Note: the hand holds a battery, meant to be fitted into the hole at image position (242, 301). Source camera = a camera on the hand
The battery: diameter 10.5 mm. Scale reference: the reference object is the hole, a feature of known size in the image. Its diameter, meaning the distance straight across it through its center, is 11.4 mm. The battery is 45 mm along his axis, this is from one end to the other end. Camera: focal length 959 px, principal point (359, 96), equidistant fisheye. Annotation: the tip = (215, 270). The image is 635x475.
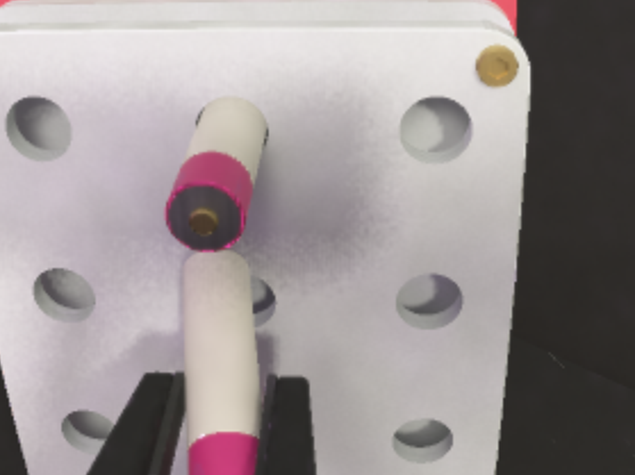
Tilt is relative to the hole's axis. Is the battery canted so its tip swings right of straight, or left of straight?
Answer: Left

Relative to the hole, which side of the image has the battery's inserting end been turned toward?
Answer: Left

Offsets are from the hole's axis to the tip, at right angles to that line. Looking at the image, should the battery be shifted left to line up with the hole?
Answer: No

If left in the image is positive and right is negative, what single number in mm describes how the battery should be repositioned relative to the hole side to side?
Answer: -5.3 mm

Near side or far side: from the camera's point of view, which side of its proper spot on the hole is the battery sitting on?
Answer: Near side

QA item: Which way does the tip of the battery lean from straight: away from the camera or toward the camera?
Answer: The tip leans 12° toward the camera.

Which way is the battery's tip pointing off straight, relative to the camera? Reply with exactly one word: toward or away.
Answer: toward
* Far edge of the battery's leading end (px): (210, 291)
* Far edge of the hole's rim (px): (236, 328)
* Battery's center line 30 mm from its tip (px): (224, 425)
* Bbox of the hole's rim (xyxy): [209, 273, 275, 328]
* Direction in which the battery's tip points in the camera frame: [-0.15, -0.57, 0.81]
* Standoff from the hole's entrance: 7.4 mm
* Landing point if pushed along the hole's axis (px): (221, 246)
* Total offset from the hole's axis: 11.1 mm
